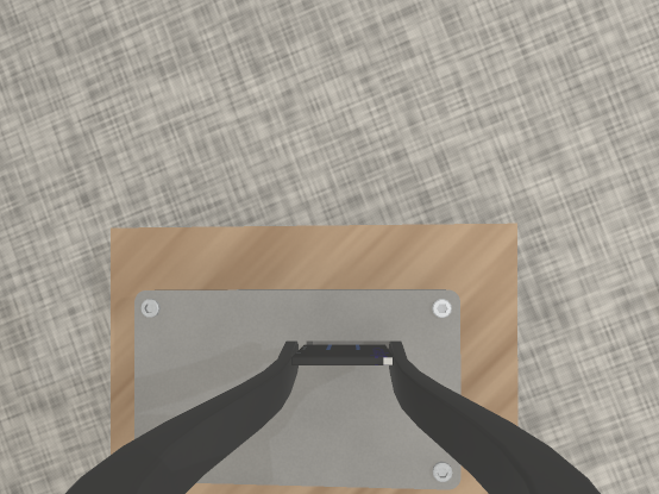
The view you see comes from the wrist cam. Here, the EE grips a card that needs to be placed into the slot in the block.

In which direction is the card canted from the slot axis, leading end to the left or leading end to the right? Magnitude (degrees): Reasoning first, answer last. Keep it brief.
Leading end at [344, 348]
30 mm back along its center line: [342, 360]
If it were straight, that would be at [333, 362]
The difference has a component of 9.7 px to the right
At about 4.14 px/mm, that's 9.7 / 4.14 = 2.3 mm
Its rear end leans asin(2.3 / 30) = 4° that way, so its leading end points to the left
Answer: 4 degrees left
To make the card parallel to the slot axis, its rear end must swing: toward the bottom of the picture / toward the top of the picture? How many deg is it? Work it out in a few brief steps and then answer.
Leading end at [344, 348]
30 mm back along its center line: [342, 360]
If it were straight, that would be at [333, 362]
The difference has a component of 2.4 px toward the top of the picture
At about 4.16 px/mm, that's 2.4 / 4.16 = 0.6 mm
Its rear end leans asin(0.6 / 30) = 1° that way, so its leading end points toward the bottom of the picture
Answer: 1 degree down
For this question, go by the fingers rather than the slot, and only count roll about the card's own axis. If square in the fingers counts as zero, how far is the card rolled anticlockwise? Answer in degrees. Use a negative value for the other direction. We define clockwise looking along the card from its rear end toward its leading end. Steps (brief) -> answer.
Across its leading end, its midline runs from [304, 348] to [385, 348]
Square in the fingers, that would run from [304, 348] to [385, 348]
So it's rolled about 0°
Answer: 0
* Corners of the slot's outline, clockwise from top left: [306, 340], [390, 341], [390, 353], [306, 352]
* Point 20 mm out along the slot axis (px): [341, 355]
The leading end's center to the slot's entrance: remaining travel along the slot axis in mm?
Can't tell exactly from nearly end-on: about 0 to 9 mm. A side view would help.
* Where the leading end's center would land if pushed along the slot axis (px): [345, 347]
